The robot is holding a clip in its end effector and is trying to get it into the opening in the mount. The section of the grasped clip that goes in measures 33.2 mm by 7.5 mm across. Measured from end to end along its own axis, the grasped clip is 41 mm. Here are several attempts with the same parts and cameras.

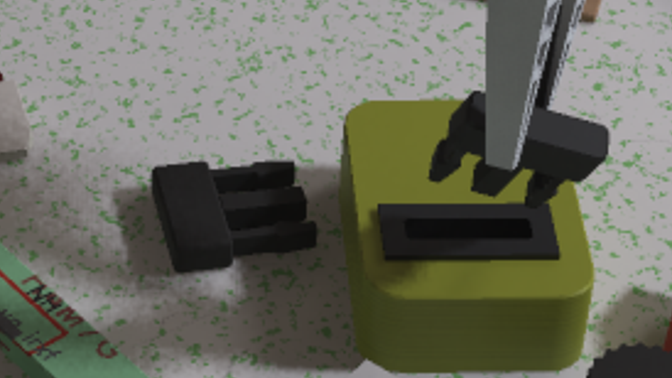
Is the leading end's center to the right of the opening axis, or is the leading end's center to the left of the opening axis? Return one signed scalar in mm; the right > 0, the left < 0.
2.6
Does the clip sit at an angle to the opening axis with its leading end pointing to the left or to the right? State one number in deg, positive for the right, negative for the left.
-17
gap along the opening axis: 15.7 mm

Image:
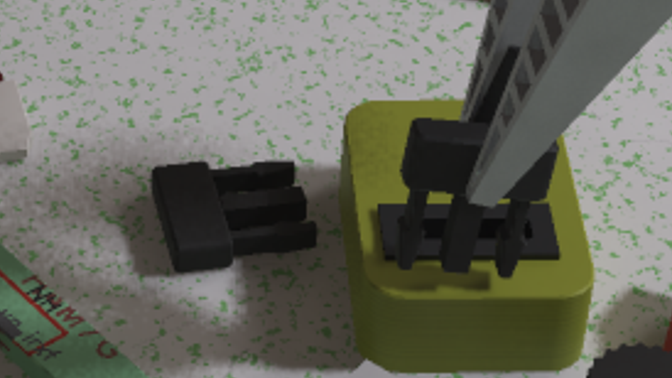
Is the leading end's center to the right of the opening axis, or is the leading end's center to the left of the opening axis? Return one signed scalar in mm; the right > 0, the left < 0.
-2.8
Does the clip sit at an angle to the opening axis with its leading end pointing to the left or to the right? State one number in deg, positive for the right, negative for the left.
-6
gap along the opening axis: 3.8 mm

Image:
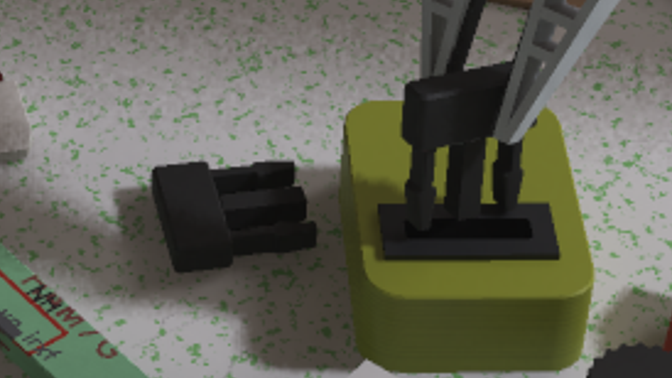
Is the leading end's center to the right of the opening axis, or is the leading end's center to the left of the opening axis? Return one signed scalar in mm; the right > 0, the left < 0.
-2.2
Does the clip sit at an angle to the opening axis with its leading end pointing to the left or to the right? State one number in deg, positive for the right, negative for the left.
1
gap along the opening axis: 2.6 mm

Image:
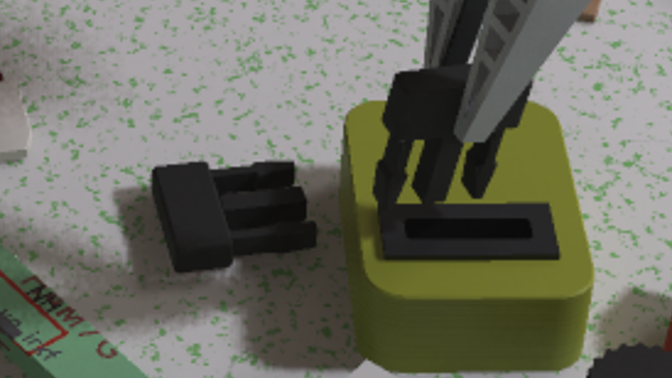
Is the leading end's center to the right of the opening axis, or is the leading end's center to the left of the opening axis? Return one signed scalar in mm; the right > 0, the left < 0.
-11.5
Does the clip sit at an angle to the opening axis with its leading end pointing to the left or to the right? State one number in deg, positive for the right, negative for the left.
-9
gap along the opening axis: 10.4 mm

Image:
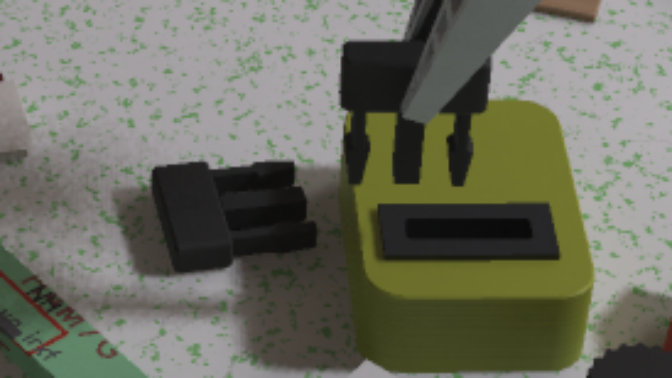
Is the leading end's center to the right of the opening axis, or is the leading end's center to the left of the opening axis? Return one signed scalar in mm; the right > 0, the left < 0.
-17.7
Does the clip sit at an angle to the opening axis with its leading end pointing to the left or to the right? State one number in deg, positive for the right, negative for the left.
0
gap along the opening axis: 19.9 mm

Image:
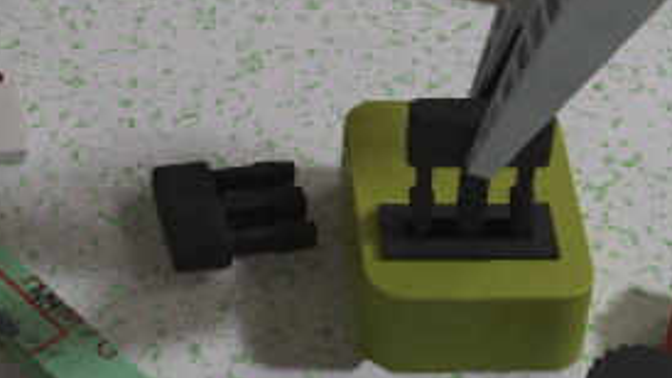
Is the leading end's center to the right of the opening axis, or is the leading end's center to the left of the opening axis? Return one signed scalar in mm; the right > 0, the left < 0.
0.0
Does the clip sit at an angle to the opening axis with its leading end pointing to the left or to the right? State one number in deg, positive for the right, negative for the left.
0
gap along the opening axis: 0.2 mm
